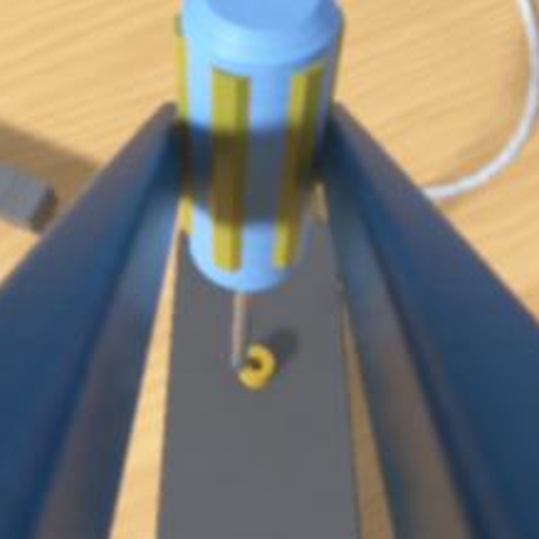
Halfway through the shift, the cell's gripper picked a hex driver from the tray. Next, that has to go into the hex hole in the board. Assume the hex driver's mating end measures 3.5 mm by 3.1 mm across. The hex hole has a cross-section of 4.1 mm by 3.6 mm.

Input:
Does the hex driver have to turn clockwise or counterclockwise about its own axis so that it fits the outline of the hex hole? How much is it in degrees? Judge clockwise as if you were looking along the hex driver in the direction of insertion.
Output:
Unclear from this view: probably between 23 deg clockwise and 19 deg counterclockwise. A closer look or another angle would help.

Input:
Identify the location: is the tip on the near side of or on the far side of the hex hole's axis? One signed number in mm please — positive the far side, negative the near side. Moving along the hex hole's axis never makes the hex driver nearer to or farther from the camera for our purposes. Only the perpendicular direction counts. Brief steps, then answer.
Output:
Tip at [240, 366], hex hole at [256, 362]
Gap along the axis ≈ 13.6 mm
Pushed straight in, it lands at [239, 390]
Its miss has a component of 28.2 px to the near side
Scale that way ≈ 4.02 px/mm
Offset = 28.2 / 4.02 = 7.0 mm
=> -7.0

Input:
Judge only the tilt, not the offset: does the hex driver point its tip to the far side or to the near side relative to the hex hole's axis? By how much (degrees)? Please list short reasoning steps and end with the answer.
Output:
If it were straight, the hex driver would be seen about 24° from end-on
It's seen about 24° from end-on
Its back end leans 24 - 24 = 0°
=> 0 deg

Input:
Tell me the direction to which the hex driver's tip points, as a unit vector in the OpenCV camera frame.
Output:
[-0.04, 0.70, 0.71]

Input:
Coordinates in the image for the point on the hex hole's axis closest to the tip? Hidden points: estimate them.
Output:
[257, 337]

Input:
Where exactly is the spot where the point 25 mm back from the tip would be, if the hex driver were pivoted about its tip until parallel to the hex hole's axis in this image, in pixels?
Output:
[240, 314]
